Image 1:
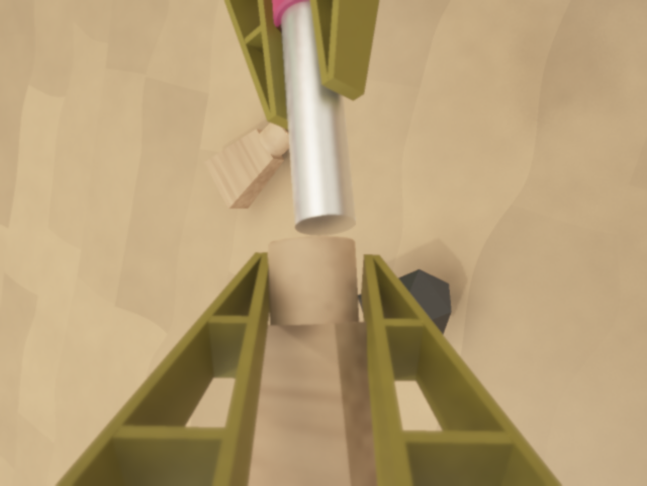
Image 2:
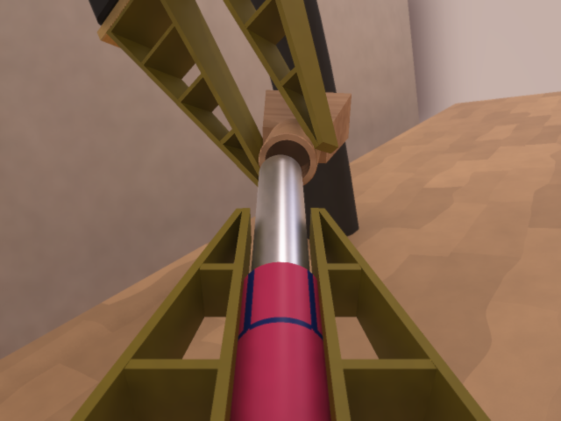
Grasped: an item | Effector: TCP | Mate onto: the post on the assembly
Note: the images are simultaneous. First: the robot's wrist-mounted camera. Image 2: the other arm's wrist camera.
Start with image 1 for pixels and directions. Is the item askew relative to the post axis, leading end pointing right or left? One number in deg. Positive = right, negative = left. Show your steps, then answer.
Leading end at (311, 242)
30 mm back along its center line: (317, 393)
If it were straight, that would be at (322, 394)
The difference has a component of 5.7 px left
At about 5.2 px/mm, that's 5.7 / 5.2 = 1.1 mm
Its back end leans asin(1.1 / 30) = 2° that way, so its leading end points right
So: 2
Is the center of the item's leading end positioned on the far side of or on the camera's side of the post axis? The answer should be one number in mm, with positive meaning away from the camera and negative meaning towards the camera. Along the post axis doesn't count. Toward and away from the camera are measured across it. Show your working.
Image 1: leading end at (311, 242), post at (325, 225)
Image 2: leading end at (287, 162), post at (280, 174)
Let g be the gap along the axis, d the offset away from image 1's camera, and s the offset to the right in image 1
s ≈ -3.1 mm
In image 1 it looks 3.2 mm out along the axis: 0.94 g + 0.34 d + 0.01 s = 3.2
In image 2 it looks 3.6 mm out along the axis: 0.46 g - 0.64 d - 0.62 s = 3.6
Solving: g = 3.5 mm, d = -0.1 mm
So: -0.1
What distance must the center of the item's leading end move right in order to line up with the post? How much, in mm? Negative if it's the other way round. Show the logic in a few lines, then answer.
Leading end at (311, 242), post at (325, 225)
Gap along the axis ≈ 3.5 mm
Pushed straight on, it lands at (310, 226)
Its miss has a component of 15.1 px left
Scale that way ≈ 4.84 px/mm
Offset = 15.1 / 4.84 = 3.1 mm
So: 3.1
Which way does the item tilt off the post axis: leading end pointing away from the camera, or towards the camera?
Towards
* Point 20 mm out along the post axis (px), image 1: (333, 321)
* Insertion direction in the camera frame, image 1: [-0.08, -0.95, 0.31]
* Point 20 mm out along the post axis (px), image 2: (280, 146)
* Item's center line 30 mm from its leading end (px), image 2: (299, 133)
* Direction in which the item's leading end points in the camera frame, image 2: [-0.15, 0.43, -0.89]
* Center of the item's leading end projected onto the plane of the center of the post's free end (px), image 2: (287, 167)
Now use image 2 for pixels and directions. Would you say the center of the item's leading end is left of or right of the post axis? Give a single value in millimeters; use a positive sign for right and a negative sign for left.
2.2
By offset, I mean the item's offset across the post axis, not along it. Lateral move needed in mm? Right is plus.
-2.2 mm
